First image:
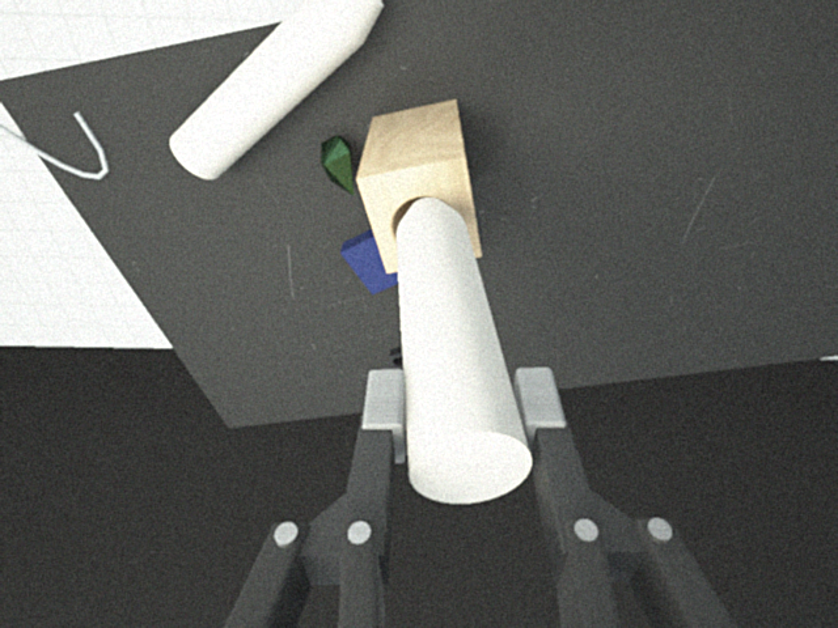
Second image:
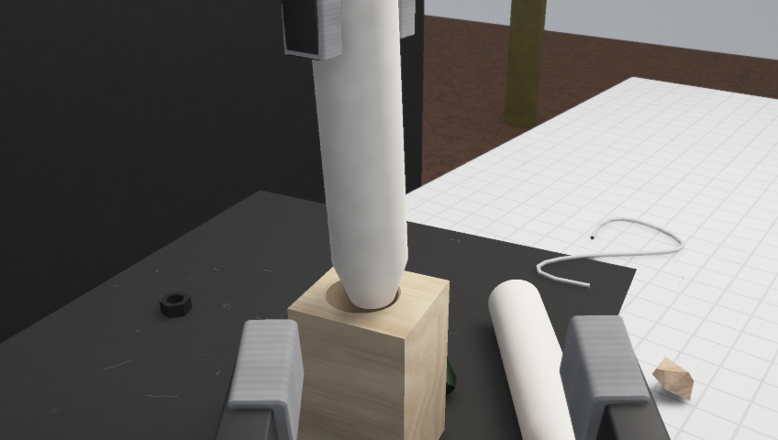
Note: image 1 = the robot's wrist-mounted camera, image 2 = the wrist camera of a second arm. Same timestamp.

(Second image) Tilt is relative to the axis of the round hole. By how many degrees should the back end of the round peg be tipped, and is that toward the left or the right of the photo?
2°, toward the right.

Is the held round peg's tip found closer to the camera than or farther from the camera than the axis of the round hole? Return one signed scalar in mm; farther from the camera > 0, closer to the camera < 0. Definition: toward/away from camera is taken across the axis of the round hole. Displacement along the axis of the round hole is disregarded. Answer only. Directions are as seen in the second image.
-6.0

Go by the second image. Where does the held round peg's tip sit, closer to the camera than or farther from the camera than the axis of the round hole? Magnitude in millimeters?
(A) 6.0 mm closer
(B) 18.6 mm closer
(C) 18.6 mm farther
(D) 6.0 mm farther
A

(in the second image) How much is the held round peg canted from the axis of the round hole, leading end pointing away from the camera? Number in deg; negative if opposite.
4

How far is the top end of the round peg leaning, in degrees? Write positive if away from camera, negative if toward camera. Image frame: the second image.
-4°

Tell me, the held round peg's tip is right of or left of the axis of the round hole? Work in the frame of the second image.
right

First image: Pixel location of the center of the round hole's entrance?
[424, 227]

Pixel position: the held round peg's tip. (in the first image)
[428, 215]

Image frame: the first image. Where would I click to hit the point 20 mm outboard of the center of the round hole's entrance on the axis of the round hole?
[424, 250]

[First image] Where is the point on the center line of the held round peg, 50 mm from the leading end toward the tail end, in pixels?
[439, 278]

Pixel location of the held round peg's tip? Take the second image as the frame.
[372, 295]

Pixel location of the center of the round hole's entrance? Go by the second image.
[362, 292]

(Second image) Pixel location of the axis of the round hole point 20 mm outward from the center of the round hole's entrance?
[361, 250]

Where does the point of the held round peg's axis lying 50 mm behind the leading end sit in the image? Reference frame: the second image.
[365, 187]

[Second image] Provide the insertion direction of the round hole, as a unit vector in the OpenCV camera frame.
[0.01, 0.90, 0.43]

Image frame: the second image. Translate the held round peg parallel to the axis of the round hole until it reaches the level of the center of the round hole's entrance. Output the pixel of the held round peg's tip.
[372, 299]

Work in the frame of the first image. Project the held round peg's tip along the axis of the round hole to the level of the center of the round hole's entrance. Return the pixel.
[428, 214]

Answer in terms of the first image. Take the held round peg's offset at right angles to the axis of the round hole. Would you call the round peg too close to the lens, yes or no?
Yes

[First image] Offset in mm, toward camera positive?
7.1 mm
